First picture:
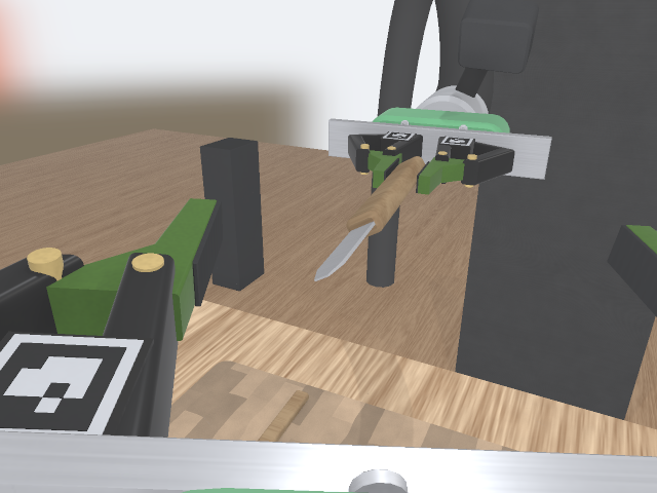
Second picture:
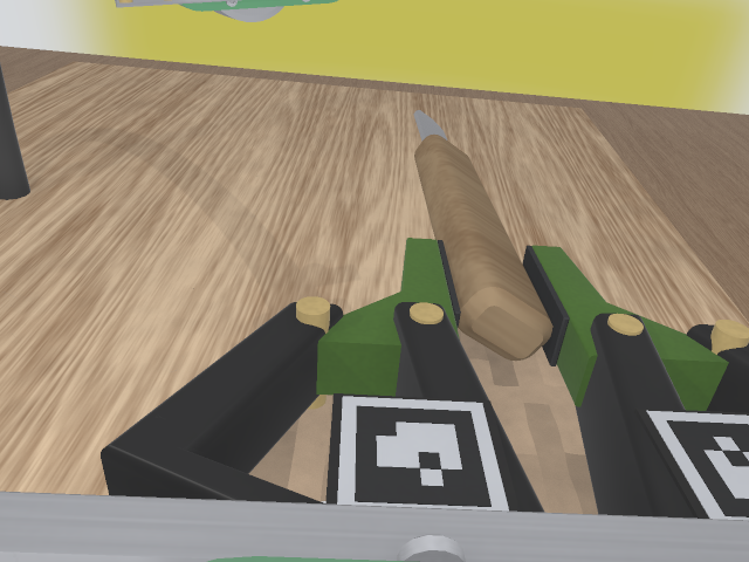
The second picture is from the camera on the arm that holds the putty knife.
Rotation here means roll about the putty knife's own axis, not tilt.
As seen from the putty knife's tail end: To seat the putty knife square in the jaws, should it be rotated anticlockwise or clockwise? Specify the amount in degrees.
anticlockwise, 31°

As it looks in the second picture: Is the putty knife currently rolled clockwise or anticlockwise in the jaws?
clockwise
